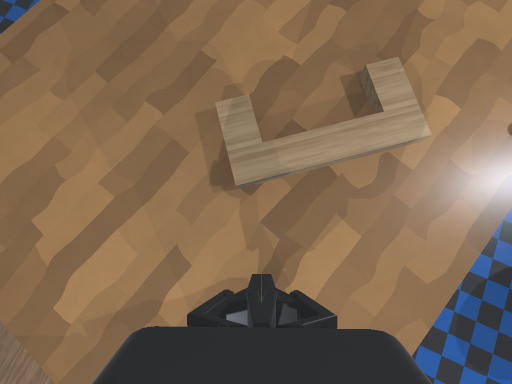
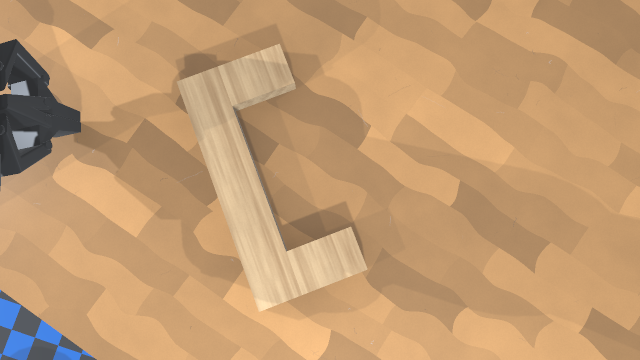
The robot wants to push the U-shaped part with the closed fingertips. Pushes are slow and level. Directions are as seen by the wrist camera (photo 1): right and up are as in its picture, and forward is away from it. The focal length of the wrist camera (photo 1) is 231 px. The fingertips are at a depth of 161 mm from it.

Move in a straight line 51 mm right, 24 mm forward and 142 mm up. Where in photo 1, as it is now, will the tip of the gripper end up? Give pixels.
(323, 99)

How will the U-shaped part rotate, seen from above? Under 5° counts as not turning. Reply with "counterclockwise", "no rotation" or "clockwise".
clockwise

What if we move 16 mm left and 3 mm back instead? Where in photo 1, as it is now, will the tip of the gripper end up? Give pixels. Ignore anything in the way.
(238, 289)
